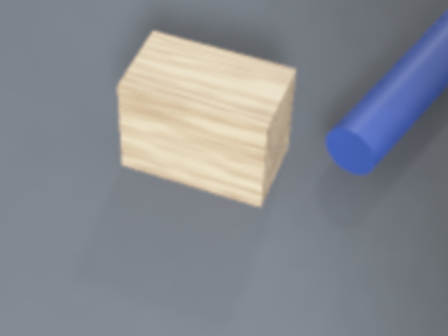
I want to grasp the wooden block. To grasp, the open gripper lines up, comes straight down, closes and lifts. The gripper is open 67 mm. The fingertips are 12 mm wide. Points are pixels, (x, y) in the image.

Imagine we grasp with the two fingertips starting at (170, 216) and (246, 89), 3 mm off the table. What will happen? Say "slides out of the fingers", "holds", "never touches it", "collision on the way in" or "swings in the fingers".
holds
